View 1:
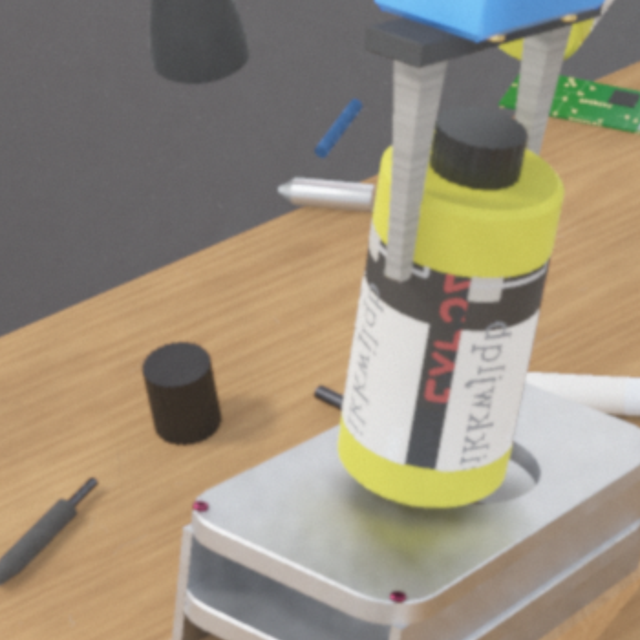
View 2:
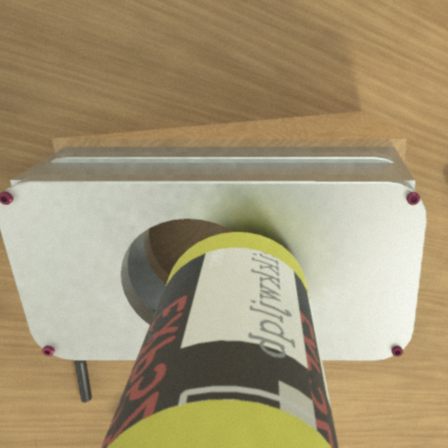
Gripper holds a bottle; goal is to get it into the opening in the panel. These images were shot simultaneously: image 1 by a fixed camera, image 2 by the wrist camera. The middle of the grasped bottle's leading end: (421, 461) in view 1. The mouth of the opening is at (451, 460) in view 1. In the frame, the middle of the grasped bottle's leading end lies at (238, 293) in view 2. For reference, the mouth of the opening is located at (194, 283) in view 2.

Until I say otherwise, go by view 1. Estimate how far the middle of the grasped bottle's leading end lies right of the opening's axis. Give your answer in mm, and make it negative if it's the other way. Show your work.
Leading end at (421, 461), opening at (451, 460)
Gap along the axis ≈ 5.4 mm
Pushed straight in, it lands at (418, 478)
Its miss has a component of 29.5 px left
Scale that way ≈ 3.56 px/mm
Offset = 29.5 / 3.56 = 8.3 mm
=> -8.3
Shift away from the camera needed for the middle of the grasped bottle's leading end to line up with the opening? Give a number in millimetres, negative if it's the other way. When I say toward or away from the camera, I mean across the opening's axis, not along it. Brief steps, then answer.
View 1: leading end at (421, 461), opening at (451, 460)
View 2: leading end at (238, 293), opening at (194, 283)
Let g be the gap along the axis, d the offset away from view 1's camera, and s the offset to the right in view 1
s ≈ -8.3 mm
In view 1 it looks -1.4 mm out along the axis: 0.89 g + 0.45 d = -1.4
In view 2 it looks 15.0 mm across the axis (right is positive): -0.6 d - 0.8 s = 15.0
Solving: g = 5.5 mm, d = -13.9 mm
=> +13.9
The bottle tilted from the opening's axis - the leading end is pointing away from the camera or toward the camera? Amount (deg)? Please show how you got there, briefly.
Leading end at (421, 461)
50 mm back along its center line: (449, 307)
If it were straight, that would be at (445, 296)
The difference has a component of 8.8 px toward the camera
At about 1.43 px/mm, that's 8.8 / 1.43 = 6.2 mm
Its back end leans asin(6.2 / 50) = 7° that way, so its leading end points away from the camera
=> Away, 7°
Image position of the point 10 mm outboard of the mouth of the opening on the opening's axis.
(456, 429)
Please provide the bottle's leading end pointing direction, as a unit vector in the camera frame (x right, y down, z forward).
[-0.20, 0.84, 0.51]
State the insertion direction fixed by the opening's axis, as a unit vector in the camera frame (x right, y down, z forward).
[-0.17, 0.90, 0.41]
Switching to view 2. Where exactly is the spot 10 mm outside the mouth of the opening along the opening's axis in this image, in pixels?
(187, 301)
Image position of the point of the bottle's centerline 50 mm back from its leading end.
(227, 406)
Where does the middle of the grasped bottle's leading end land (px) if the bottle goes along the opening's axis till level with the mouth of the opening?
(240, 284)
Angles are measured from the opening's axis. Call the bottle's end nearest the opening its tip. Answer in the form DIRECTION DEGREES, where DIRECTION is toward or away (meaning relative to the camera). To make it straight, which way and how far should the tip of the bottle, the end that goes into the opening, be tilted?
toward 6
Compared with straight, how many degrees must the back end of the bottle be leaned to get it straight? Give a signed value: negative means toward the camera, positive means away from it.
+6°
